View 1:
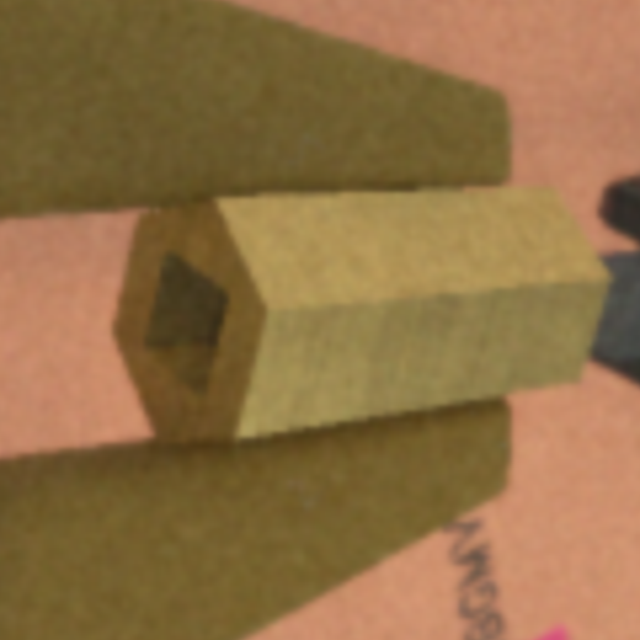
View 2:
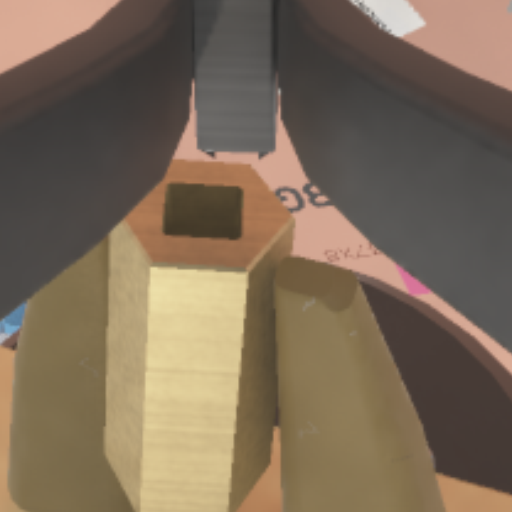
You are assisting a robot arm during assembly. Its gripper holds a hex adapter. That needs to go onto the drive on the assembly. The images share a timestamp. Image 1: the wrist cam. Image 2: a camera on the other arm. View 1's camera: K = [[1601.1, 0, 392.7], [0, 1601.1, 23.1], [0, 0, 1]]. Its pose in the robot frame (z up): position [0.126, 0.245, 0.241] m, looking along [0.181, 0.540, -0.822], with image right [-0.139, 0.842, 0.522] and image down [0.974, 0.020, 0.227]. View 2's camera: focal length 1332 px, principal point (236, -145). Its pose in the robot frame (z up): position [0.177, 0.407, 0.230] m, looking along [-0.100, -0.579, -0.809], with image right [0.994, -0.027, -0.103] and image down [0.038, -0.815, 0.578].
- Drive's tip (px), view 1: (584, 310)
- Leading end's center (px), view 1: (528, 288)
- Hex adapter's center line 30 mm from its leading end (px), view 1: (189, 321)
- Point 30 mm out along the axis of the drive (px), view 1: (246, 360)
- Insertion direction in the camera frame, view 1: [0.80, 0.00, 0.60]
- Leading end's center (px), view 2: (203, 210)
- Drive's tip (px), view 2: (238, 137)
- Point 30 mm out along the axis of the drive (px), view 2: (244, 374)
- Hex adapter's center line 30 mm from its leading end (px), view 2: (187, 456)
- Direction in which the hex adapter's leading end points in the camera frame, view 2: [0.06, -0.90, -0.44]
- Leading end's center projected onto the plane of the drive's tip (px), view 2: (200, 146)
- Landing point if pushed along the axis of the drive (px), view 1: (602, 278)
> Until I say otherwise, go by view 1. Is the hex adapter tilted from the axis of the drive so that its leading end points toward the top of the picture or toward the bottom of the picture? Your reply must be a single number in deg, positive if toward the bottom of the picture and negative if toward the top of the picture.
1
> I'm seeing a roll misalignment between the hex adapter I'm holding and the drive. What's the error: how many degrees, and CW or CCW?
2° CW
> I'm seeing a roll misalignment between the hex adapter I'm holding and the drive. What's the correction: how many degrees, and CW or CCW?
2° CCW
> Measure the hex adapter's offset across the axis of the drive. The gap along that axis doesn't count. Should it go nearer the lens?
No
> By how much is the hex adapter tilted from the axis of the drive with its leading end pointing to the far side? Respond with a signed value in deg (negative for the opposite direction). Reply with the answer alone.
7
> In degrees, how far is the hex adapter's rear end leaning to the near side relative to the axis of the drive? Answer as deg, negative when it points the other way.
7
